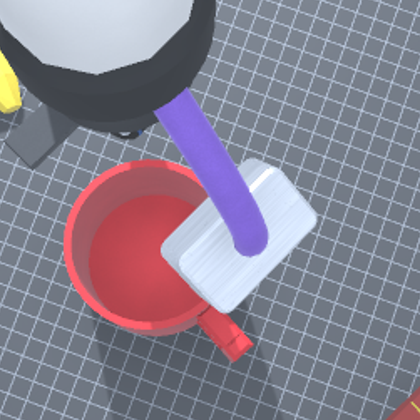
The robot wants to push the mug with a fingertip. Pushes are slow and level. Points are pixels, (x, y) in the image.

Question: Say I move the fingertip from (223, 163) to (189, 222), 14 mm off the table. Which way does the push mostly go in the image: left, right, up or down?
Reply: down

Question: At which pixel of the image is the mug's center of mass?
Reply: (161, 263)

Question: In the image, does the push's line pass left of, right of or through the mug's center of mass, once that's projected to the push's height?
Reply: Through it

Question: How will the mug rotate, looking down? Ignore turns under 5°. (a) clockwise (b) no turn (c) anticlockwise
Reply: b
